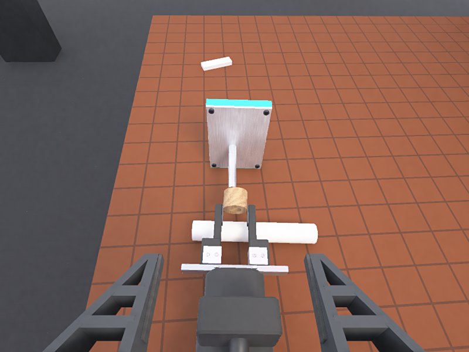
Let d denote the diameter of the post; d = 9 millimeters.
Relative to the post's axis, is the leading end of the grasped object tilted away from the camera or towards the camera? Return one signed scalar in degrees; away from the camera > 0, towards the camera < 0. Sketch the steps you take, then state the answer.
If it were straight, the grasped object would be seen about 58° from end-on
It's seen about 66° from end-on
Its tail end leans 66 - 58 = 8° away from the camera, so its leading end points towards the camera
So: -8
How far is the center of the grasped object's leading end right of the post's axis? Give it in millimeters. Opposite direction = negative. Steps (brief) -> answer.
Leading end at [235, 192], post at [232, 188]
Gap along the axis ≈ 2.3 mm
Pushed straight on, it lands at [235, 190]
Its miss has a component of 3.7 px right
Scale that way ≈ 0.9 px/mm
Offset = 3.7 / 0.9 = 4.1 mm
So: 4.1
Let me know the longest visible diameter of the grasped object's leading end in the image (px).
23
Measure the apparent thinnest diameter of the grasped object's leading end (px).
10
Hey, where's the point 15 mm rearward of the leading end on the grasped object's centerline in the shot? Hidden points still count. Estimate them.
[235, 204]
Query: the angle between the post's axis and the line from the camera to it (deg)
57
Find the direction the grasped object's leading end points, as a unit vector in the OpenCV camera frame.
[0.03, -0.89, 0.46]
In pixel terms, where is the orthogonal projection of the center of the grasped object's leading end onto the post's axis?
[232, 190]
